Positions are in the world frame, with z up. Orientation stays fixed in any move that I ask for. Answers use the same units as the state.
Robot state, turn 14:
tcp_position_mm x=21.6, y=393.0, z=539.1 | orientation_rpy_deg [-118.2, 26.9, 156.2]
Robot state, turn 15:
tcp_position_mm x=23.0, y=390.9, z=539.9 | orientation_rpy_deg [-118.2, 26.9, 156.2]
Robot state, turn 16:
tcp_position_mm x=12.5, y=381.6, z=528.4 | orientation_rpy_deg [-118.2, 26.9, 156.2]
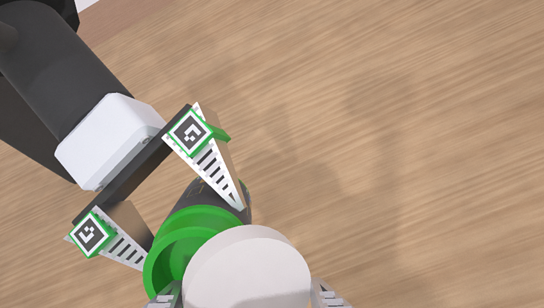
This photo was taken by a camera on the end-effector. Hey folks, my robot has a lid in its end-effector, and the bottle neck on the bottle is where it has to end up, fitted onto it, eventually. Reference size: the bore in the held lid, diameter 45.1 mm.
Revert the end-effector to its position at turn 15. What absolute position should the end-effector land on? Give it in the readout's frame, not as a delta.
x=23.0, y=390.9, z=539.9
